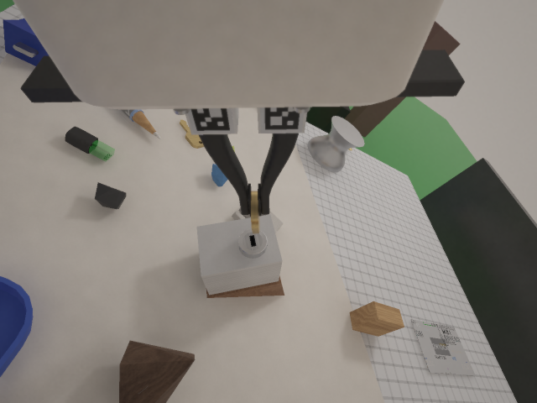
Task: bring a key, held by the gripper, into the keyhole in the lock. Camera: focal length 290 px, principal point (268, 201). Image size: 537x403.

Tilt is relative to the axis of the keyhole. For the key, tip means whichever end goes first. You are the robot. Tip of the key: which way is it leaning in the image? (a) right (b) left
a
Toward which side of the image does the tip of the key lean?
Right
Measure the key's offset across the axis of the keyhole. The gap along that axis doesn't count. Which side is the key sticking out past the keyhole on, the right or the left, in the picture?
right
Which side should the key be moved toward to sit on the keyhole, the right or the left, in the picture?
left
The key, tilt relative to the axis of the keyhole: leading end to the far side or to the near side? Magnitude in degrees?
13.2° to the far side
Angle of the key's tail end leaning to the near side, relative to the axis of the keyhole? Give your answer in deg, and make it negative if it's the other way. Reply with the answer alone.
+13.2
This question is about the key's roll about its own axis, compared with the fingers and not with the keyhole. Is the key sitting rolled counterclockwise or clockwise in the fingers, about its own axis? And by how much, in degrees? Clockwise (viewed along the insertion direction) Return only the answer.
0.0°
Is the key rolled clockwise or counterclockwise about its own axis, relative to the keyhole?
Clockwise
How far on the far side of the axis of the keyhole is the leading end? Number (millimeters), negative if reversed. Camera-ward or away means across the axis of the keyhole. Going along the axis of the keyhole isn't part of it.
+1.6
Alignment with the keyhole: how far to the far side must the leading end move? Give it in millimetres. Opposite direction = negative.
-1.6
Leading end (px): (257, 227)
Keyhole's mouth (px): (252, 240)
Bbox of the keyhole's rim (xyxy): [249, 235, 256, 246]
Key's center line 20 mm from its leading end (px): (256, 217)
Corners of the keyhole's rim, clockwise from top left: (249, 235), (254, 235), (256, 246), (251, 246)
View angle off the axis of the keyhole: 26.7°
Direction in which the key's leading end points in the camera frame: [0.00, 0.36, 0.93]
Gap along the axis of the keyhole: 16.0 mm
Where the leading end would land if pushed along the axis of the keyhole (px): (257, 238)
